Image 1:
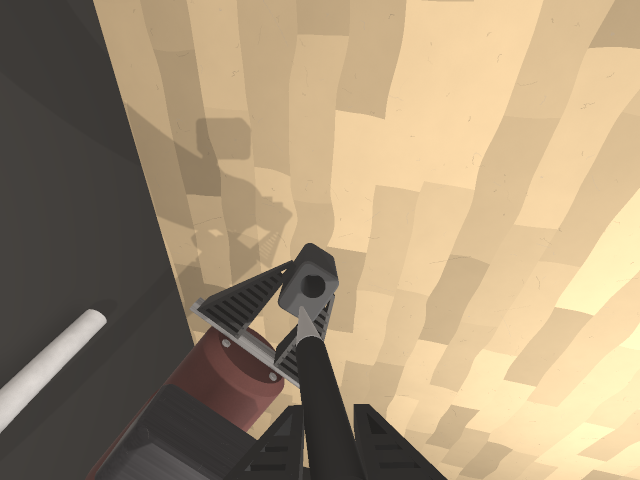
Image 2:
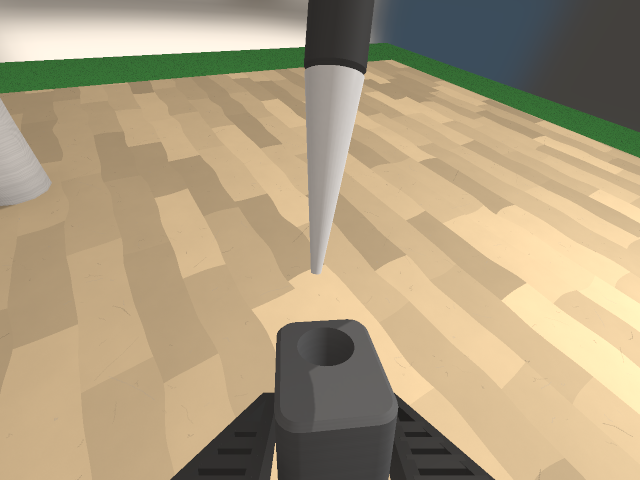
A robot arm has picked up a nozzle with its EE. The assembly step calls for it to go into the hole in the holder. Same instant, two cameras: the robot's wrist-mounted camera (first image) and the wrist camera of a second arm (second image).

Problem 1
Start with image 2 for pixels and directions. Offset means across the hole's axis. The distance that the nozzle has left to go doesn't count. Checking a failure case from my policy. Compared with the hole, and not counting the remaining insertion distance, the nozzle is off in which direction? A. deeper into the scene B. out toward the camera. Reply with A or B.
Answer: B

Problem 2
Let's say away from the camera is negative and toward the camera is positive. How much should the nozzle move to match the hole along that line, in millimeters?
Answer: -5.1 mm

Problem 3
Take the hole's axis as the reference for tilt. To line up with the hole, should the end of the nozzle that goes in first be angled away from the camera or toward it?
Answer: away
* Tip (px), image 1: [301, 308]
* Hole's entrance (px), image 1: [312, 286]
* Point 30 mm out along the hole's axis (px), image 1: [312, 310]
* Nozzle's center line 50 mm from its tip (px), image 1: [315, 371]
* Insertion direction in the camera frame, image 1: [-0.01, -0.22, 0.98]
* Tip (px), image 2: [316, 272]
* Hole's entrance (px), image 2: [325, 345]
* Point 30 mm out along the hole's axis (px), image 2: [328, 228]
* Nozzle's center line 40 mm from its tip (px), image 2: [336, 53]
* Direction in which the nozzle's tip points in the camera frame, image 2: [-0.09, 0.97, 0.23]
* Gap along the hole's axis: 22.2 mm
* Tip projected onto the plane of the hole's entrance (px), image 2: [315, 359]
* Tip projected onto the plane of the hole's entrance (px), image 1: [303, 290]
